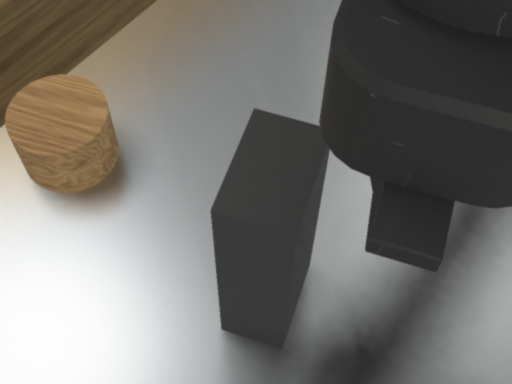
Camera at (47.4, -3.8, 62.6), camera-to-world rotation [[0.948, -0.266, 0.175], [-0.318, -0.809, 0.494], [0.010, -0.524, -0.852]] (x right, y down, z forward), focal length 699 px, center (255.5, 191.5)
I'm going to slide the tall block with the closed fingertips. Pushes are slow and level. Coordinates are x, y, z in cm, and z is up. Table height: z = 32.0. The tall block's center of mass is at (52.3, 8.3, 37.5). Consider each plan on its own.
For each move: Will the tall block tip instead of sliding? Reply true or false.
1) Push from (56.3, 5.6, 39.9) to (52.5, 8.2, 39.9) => true
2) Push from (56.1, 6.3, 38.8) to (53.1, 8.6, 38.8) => true
